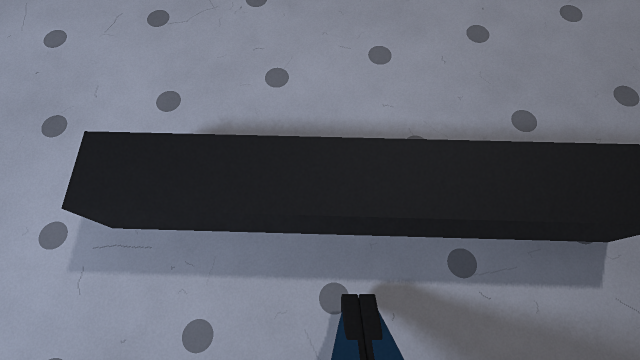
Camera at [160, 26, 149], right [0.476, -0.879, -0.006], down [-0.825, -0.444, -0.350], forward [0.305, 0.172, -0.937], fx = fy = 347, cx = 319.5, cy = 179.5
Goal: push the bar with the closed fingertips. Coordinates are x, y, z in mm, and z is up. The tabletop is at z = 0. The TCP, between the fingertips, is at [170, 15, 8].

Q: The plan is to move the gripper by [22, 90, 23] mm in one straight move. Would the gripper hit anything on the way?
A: Yes.

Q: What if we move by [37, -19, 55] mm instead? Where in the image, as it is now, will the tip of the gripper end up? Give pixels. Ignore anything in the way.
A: [506, 200]
